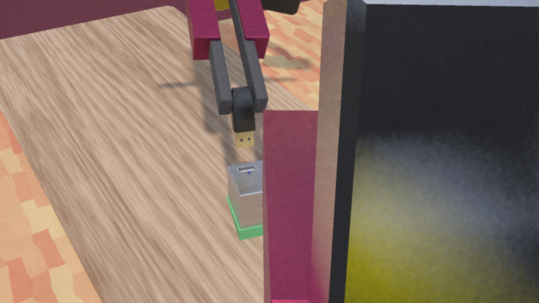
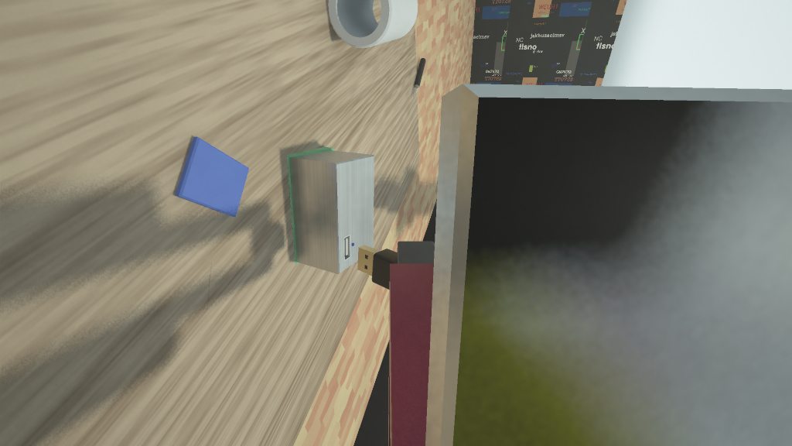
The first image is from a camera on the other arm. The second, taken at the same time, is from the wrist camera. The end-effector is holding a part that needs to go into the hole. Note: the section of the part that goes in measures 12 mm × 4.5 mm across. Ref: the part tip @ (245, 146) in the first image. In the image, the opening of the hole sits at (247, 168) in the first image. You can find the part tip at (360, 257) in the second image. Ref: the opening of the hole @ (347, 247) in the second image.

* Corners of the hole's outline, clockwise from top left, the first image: (237, 168), (254, 165), (256, 169), (239, 171)
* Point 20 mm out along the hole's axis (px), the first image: (246, 144)
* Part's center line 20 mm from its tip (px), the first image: (243, 118)
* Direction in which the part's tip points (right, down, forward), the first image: [0.05, 0.93, 0.37]
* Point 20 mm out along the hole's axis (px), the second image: (380, 256)
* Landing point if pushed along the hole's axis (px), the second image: (338, 251)
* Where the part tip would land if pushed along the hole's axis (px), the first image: (245, 162)
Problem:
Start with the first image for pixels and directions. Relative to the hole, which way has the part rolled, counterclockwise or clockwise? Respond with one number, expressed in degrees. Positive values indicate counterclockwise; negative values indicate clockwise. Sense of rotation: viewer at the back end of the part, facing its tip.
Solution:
-3.0
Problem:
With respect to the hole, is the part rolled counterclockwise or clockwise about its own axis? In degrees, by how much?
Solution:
Clockwise, 3.0°
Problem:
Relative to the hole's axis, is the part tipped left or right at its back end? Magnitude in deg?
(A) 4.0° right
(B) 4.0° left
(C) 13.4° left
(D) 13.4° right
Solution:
B
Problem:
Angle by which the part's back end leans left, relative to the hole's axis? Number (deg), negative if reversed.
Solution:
+4.0
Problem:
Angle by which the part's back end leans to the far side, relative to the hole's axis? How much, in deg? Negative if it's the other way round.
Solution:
+10.5
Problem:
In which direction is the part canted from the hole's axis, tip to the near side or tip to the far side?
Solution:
Near side
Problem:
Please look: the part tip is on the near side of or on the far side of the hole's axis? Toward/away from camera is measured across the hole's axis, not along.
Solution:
Far side
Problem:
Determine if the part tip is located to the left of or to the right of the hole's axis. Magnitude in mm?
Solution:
Left, 1.2 mm
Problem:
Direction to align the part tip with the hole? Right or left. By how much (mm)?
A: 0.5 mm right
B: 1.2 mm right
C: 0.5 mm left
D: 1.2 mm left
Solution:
B
